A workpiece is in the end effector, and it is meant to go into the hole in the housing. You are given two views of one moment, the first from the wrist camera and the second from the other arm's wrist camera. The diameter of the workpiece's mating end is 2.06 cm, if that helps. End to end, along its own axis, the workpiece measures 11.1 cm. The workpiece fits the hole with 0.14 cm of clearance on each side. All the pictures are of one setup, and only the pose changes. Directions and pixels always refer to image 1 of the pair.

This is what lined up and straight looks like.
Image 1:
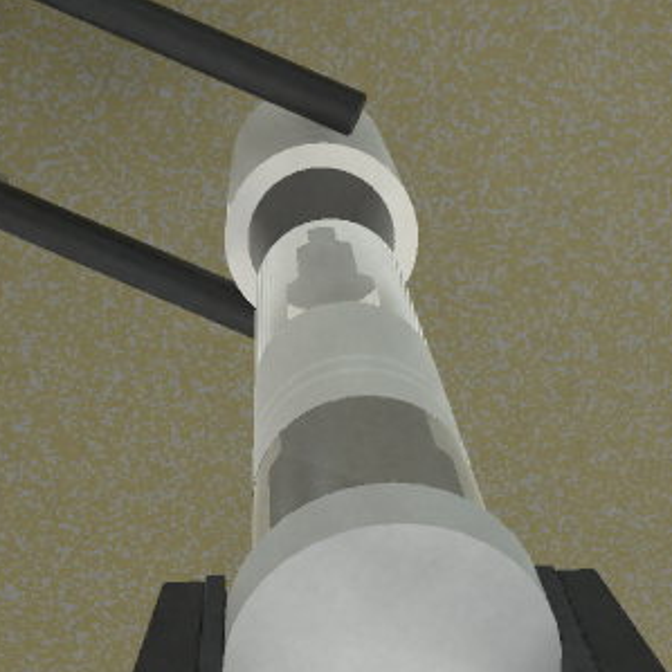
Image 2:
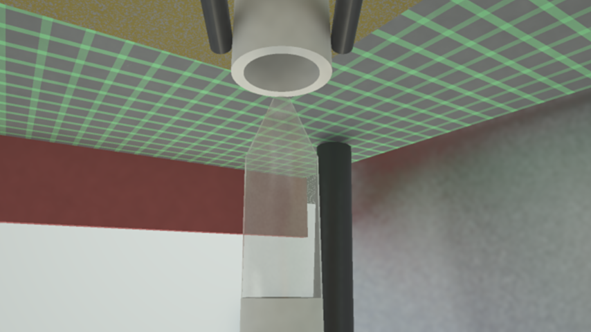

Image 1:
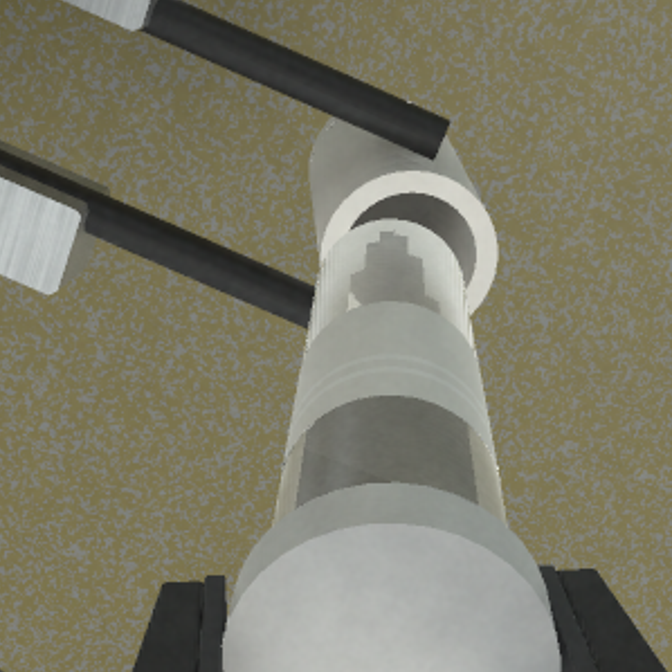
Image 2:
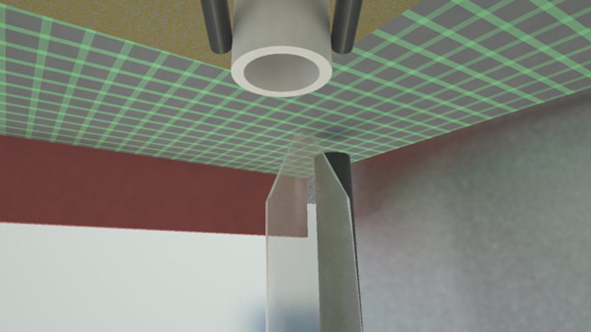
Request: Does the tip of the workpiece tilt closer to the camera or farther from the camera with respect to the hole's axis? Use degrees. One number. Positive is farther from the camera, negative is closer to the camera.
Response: 5
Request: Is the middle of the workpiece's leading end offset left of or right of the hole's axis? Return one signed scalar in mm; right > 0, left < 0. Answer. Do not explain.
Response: -2.8
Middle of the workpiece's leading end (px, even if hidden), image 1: x=390, y=255
